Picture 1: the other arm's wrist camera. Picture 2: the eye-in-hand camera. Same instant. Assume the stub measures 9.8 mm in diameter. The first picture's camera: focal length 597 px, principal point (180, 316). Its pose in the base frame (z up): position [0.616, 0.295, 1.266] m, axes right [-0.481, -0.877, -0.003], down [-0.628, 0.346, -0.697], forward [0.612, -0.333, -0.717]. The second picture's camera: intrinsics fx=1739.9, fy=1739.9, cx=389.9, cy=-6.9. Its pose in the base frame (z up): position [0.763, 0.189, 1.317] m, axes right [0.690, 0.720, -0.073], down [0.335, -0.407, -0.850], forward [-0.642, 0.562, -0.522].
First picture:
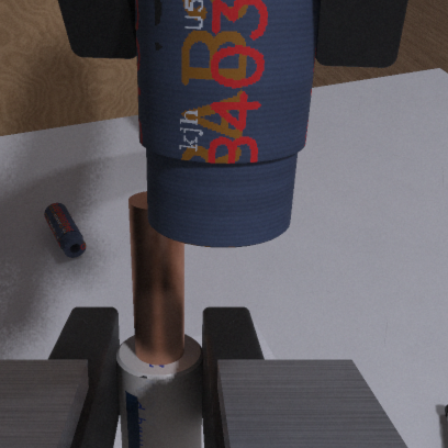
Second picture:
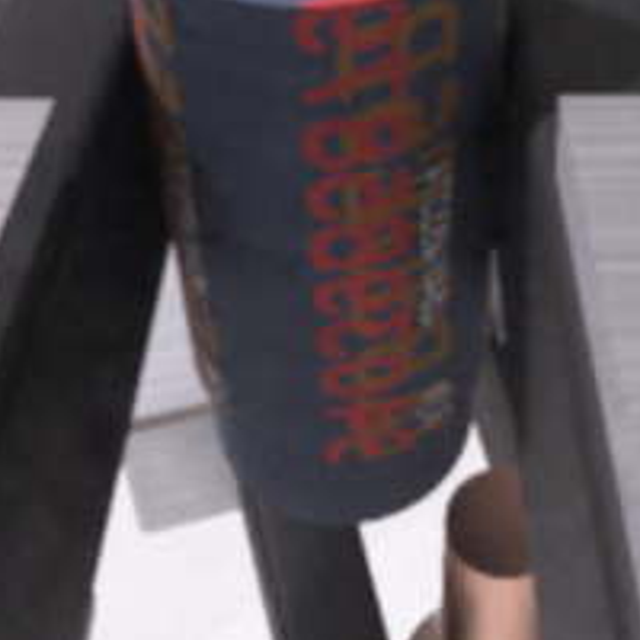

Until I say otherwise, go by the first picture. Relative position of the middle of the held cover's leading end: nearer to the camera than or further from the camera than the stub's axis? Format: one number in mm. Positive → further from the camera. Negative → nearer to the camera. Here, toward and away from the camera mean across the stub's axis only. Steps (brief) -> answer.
The first picture: leading end at (218, 219), stub at (156, 199)
The second picture: leading end at (344, 407), stub at (504, 522)
Let g be the gap along the axis, d the offset away from the first picture's camera, and s the offset to the right in the first picture
s ≈ 10.1 mm
In the first picture it looks -3.1 mm out along the axis: 0.94 g + 0.33 d - 0.02 s = -3.1
In the second picture it looks 7.7 mm out along the axis: 0.45 g - 0.82 d - 0.34 s = 7.7
Solving: g = 1.4 mm, d = -12.8 mm
Answer: -12.8

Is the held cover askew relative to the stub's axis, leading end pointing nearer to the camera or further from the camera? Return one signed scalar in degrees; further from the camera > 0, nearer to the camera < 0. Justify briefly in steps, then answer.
If it were straight, the held cover would be seen about 69° from end-on
It's seen about 68° from end-on
Its back end leans 69 - 68 = 1° nearer to the camera, so its leading end points further from the camera
Answer: 1

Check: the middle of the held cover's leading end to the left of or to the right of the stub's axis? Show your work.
Leading end at (218, 219), stub at (156, 199)
Gap along the axis ≈ 1.4 mm
Pushed straight on, it lands at (218, 227)
Its miss has a component of 61.6 px to the right
Scale that way ≈ 6.11 px/mm
Offset = 61.6 / 6.11 = 10.1 mm
Answer: right
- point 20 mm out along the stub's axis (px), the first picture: (154, 76)
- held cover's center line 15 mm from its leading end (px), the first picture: (222, 118)
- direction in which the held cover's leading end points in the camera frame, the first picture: [-0.01, 0.86, 0.51]
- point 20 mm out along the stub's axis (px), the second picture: (515, 392)
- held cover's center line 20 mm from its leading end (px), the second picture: (336, 269)
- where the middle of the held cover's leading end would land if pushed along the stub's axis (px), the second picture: (345, 416)
